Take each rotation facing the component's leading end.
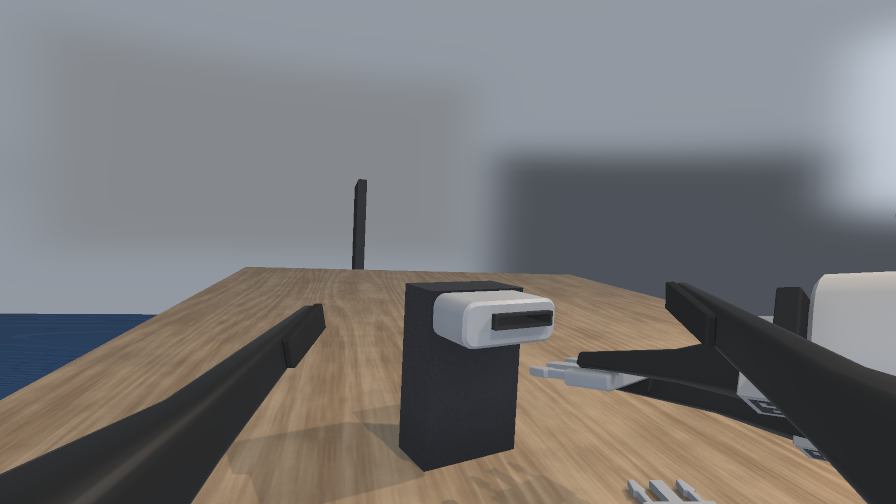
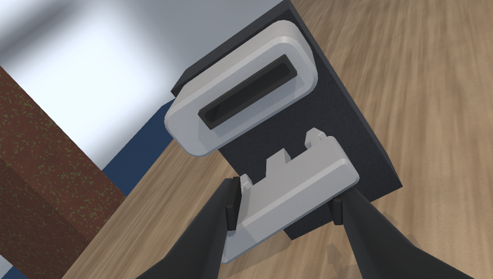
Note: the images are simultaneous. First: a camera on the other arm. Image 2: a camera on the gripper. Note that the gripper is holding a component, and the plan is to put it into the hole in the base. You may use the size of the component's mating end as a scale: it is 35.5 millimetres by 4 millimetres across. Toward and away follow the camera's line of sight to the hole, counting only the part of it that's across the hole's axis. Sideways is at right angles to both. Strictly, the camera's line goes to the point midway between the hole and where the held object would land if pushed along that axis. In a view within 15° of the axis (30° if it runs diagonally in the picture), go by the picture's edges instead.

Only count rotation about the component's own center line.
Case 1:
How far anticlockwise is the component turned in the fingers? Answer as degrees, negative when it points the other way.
-31
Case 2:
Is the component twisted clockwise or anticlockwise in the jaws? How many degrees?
31° clockwise
